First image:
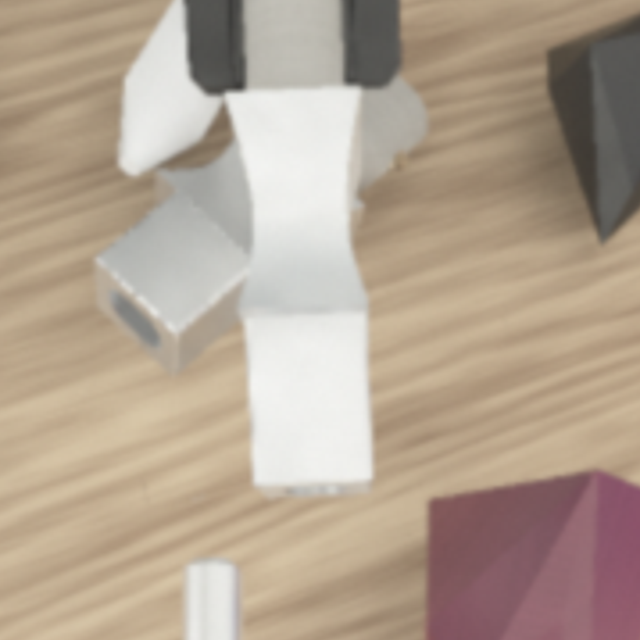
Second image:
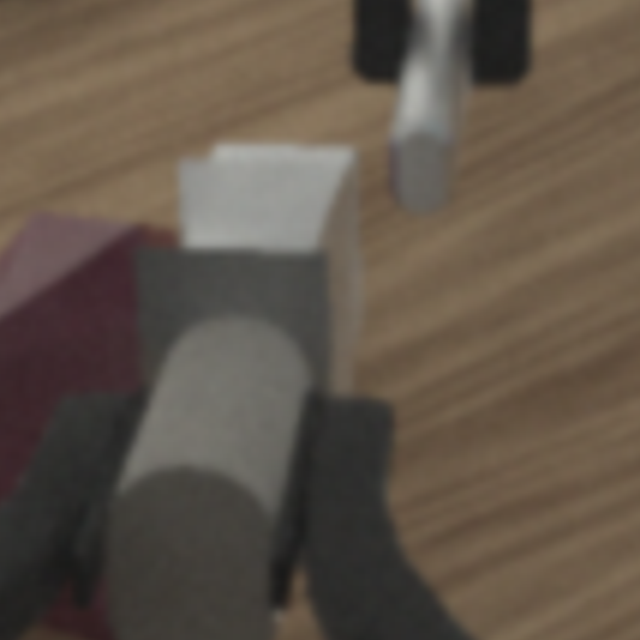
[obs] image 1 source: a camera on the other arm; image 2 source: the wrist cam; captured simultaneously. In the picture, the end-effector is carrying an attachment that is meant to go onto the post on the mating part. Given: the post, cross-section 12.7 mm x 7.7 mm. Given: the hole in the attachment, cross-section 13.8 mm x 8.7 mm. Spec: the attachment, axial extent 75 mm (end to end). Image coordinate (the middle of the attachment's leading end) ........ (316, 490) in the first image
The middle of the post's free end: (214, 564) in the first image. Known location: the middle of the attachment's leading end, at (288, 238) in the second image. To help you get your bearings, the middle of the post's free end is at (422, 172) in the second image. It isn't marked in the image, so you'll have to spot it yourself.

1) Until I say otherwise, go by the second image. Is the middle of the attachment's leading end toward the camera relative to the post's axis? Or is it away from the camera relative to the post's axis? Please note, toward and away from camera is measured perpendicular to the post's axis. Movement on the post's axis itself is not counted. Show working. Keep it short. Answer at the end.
The second image: leading end at (288, 238), post at (422, 172)
The first image: leading end at (316, 490), post at (214, 564)
Let g be the gap along the axis, d the offset away from the second image's camera, and s the offset to the right in the second image
s ≈ -13.1 mm
In the second image it looks 9.3 mm out along the axis: 0.46 g + 0.88 d + 0.06 s = 9.3
In the first image it looks 10.7 mm out along the axis: 0.98 g - 0.18 d - 0.06 s = 10.7
Solving: g = 11.2 mm, d = 5.6 mm
Final answer: Away

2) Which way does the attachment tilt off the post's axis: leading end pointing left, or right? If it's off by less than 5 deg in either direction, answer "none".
none

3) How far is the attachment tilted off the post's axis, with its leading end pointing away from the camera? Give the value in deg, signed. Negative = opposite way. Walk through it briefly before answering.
Leading end at (288, 238)
50 mm back along its center line: (233, 432)
If it were straight, that would be at (213, 517)
The difference has a component of 81.7 px toward the camera
At about 9.28 px/mm, that's 81.7 / 9.28 = 8.8 mm
Its back end leans asin(8.8 / 50) = 10° that way, so its leading end points away from the camera
Final answer: +10

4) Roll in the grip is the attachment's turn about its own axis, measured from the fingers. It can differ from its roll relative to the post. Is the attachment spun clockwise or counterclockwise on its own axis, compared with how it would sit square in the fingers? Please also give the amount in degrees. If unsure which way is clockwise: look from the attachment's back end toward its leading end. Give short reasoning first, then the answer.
Across its leading end, its midline runs from (215, 237) to (360, 238)
Square in the fingers, that would run from (215, 237) to (360, 238)
So it's rolled about 0°
Final answer: 0 deg

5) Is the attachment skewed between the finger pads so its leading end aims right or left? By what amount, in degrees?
0 deg

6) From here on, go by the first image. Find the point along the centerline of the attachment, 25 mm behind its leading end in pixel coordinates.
(307, 303)

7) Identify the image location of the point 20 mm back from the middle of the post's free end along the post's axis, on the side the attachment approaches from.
(214, 420)

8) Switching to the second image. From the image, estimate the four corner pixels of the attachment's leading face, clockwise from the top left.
(211, 144), (359, 146), (361, 328), (219, 326)

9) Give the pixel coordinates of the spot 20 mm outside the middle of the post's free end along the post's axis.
(408, 261)

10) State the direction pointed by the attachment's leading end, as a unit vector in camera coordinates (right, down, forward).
[0.01, -0.38, 0.92]

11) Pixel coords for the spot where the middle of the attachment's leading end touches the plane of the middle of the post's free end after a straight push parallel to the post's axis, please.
(300, 190)

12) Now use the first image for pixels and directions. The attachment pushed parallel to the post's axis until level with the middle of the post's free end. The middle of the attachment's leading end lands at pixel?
(316, 568)

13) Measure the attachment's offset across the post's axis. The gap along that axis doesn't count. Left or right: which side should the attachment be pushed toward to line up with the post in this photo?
left

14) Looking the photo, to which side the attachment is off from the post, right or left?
Right

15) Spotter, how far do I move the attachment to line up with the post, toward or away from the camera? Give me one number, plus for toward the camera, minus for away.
+1.5 mm

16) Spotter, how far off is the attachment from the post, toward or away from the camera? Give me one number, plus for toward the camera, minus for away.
-1.5 mm
